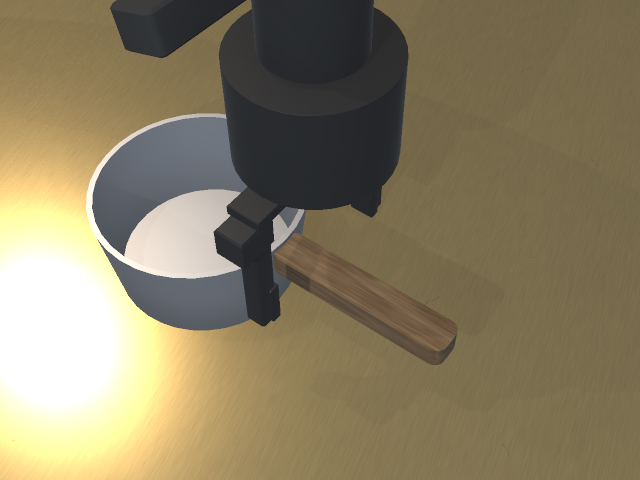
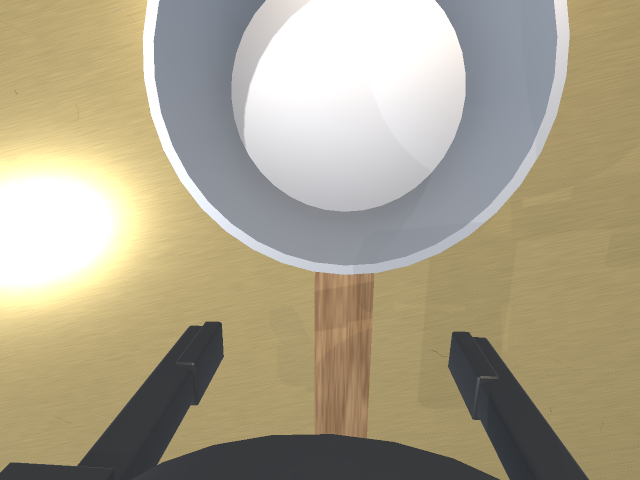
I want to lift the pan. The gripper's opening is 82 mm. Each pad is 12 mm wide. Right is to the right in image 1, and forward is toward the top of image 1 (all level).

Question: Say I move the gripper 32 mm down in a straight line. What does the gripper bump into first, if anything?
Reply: Nothing
